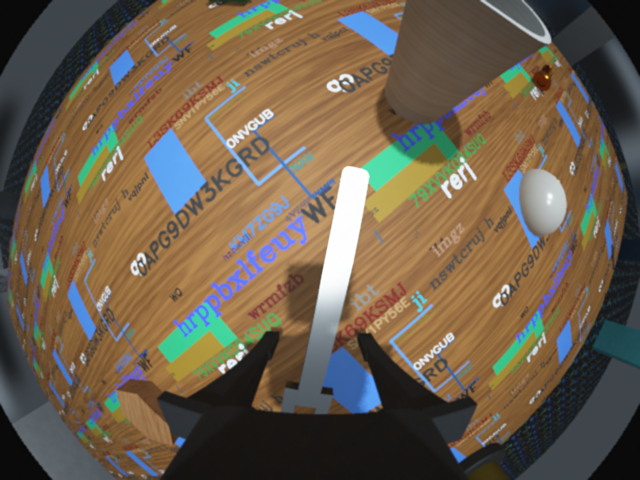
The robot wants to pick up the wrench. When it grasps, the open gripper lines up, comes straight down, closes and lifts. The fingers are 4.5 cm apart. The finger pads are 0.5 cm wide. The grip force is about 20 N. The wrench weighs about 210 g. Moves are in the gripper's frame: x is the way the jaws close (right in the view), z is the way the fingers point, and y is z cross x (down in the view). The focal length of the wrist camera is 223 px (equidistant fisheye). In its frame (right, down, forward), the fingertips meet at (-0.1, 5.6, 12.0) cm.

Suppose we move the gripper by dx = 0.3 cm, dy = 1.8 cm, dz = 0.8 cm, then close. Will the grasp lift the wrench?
Yes

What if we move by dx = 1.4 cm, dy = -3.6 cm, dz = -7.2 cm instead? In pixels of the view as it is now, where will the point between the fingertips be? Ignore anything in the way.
(380, 330)
